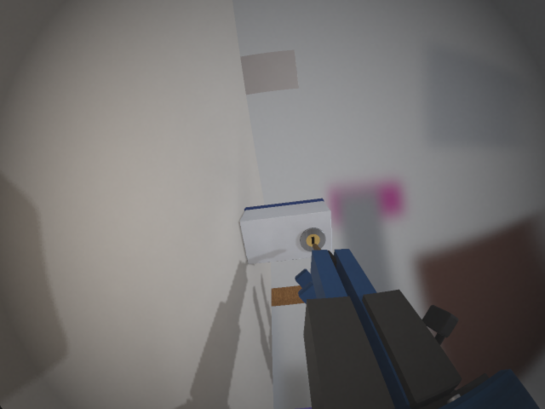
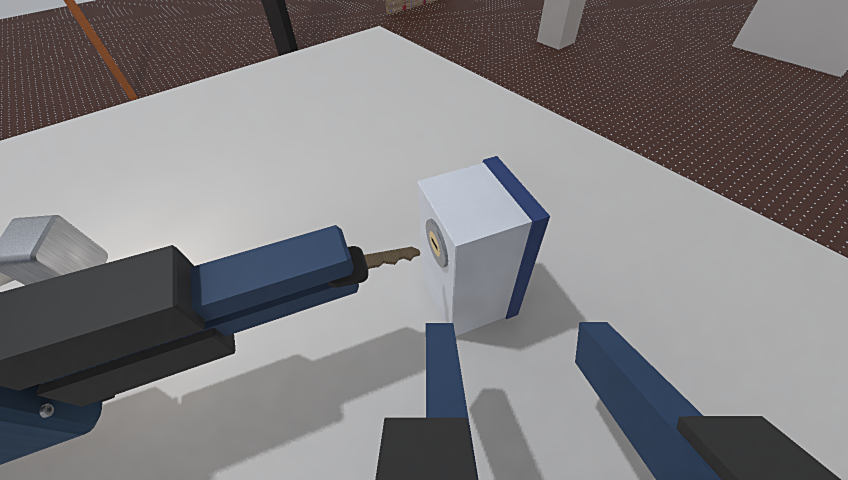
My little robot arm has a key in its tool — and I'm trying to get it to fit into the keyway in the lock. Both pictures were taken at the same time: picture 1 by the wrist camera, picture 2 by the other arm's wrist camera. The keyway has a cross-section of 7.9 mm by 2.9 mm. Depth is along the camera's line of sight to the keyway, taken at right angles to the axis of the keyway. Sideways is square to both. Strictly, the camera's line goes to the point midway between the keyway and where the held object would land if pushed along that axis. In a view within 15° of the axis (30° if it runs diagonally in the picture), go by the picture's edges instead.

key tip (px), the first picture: (313, 245)
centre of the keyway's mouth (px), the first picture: (313, 240)
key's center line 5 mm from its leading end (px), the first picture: (315, 248)
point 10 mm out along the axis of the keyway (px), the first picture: (314, 245)
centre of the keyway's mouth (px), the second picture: (434, 243)
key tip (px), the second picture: (419, 252)
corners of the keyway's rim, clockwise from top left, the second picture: (431, 236), (437, 247), (437, 251), (431, 240)
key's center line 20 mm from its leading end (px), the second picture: (379, 259)
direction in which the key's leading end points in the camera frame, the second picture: [0.92, -0.16, 0.35]
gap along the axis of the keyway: 8.7 mm
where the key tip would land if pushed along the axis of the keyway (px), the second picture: (435, 247)
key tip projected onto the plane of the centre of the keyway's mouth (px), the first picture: (312, 241)
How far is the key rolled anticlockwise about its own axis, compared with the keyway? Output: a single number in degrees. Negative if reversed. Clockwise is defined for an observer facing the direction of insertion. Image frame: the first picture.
-7
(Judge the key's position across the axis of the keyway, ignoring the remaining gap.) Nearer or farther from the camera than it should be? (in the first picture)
farther
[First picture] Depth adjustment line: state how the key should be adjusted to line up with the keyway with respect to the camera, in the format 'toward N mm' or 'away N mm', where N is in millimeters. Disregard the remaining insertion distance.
toward 1.2 mm
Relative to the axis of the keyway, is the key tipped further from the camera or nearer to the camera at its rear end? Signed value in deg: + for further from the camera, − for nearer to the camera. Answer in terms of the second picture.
-9
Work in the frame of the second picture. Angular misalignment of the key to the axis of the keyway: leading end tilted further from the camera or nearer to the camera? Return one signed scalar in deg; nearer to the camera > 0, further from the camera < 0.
-9
